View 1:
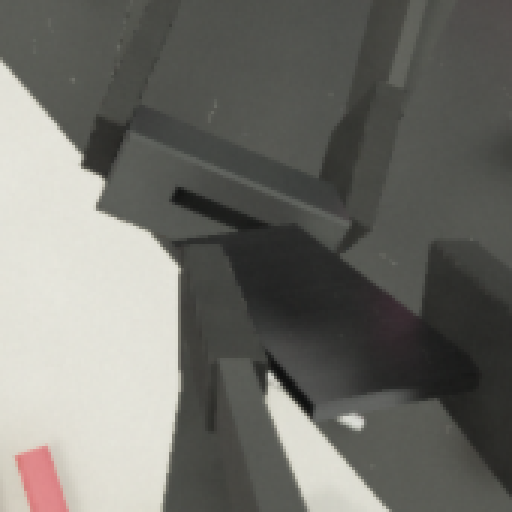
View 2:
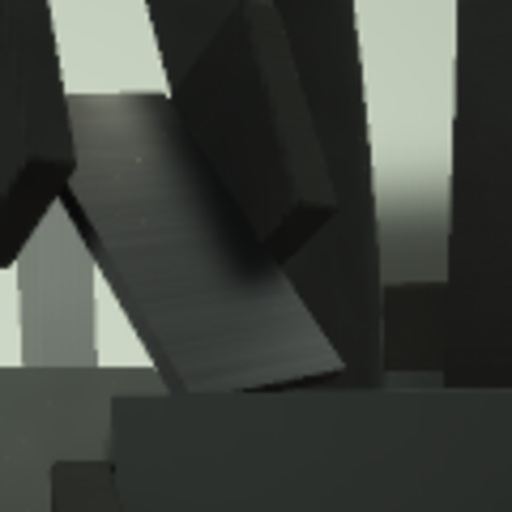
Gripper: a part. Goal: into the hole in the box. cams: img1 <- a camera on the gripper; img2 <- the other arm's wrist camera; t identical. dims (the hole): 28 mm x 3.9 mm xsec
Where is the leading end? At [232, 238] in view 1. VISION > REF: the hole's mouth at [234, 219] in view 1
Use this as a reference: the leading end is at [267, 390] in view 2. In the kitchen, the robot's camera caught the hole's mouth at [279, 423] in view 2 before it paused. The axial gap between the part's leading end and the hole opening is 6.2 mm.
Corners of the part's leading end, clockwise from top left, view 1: [169, 240], [294, 222], [293, 236], [169, 254]
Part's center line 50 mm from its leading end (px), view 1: [382, 378]
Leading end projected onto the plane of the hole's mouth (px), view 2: [273, 431]
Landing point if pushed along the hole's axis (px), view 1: [232, 227]
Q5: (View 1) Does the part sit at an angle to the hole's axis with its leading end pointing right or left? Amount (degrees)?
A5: Left, 23.3 degrees
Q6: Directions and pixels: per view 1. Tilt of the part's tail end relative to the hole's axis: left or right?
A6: Right
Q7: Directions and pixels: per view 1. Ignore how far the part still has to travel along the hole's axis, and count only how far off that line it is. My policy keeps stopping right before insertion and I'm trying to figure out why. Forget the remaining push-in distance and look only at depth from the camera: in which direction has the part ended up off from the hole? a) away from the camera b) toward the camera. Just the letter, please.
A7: a
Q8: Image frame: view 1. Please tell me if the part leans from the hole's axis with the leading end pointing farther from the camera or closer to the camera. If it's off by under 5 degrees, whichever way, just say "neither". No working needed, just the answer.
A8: Closer
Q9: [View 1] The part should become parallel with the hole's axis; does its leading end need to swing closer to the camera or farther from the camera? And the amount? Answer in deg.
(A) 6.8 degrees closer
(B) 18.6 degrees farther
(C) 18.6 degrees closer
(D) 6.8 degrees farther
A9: D
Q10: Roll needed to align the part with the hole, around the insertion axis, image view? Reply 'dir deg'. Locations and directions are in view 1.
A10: cw 23.0
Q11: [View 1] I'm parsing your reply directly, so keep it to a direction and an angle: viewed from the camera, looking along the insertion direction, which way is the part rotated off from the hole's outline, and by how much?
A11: counterclockwise 23.0°
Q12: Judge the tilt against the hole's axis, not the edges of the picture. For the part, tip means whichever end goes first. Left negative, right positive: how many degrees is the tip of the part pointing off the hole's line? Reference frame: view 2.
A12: 21.2°
